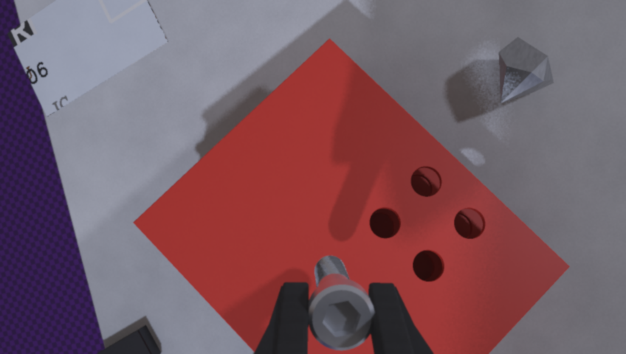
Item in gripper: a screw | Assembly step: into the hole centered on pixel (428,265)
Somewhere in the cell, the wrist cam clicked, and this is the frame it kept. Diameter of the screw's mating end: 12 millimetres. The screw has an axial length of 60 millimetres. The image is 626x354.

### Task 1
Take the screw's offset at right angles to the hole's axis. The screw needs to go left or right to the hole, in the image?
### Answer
Right
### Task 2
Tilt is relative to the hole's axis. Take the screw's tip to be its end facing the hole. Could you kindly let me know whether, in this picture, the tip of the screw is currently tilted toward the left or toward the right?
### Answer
The tip is tilted toward the left.
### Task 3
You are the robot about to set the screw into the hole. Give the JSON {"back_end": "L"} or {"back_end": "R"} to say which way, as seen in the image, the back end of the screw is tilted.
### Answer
{"back_end": "R"}
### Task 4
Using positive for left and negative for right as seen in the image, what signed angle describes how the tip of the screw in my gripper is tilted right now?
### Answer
2°
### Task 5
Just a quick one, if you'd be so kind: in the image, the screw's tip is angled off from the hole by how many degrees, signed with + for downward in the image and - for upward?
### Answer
-13°
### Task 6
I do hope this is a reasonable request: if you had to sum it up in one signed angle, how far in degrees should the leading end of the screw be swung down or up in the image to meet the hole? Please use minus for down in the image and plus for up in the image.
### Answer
-13°
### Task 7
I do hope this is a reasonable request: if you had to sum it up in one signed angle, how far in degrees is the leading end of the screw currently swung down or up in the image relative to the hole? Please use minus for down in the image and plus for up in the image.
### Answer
+13°
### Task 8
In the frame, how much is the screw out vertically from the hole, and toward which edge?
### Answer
2.0 mm, toward the bottom edge
